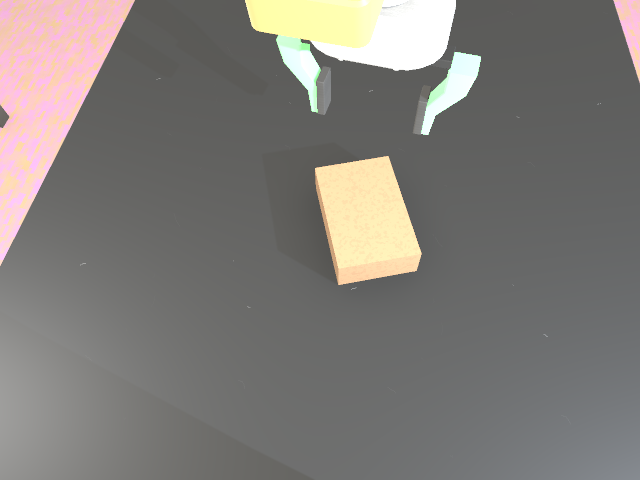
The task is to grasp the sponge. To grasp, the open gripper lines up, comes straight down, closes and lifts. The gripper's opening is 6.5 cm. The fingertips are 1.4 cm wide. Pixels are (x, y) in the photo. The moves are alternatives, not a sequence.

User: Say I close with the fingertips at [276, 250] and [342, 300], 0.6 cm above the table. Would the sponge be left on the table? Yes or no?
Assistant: Yes

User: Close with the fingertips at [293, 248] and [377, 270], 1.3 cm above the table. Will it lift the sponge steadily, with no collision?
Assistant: No.
